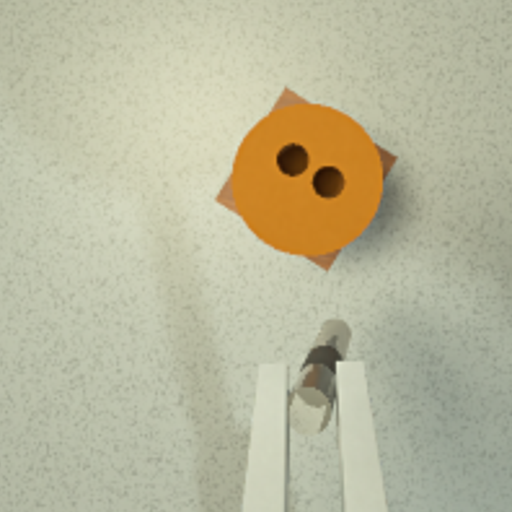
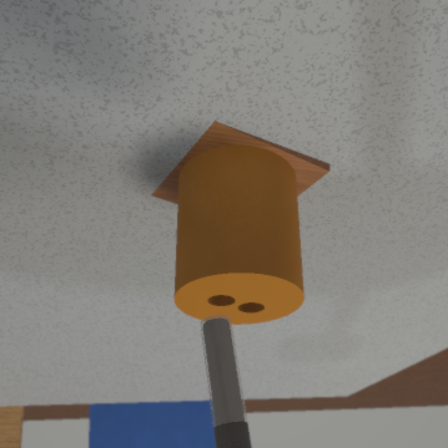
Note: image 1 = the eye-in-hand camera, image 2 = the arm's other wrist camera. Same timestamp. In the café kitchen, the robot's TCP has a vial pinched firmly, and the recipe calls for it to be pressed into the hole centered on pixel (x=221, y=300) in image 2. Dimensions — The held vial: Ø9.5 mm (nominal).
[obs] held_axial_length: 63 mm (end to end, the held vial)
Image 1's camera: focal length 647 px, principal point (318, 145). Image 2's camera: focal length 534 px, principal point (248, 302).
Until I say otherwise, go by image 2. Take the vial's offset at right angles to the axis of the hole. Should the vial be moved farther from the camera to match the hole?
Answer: Yes
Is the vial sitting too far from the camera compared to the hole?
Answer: No
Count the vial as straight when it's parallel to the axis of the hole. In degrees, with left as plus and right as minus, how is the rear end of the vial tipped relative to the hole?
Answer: -8°
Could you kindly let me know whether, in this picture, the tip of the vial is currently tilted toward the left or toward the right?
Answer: The tip is tilted toward the left.
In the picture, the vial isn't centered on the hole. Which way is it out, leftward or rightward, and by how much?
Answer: Leftward, 2 mm
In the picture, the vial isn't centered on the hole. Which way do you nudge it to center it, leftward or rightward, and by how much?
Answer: Rightward, 2 mm
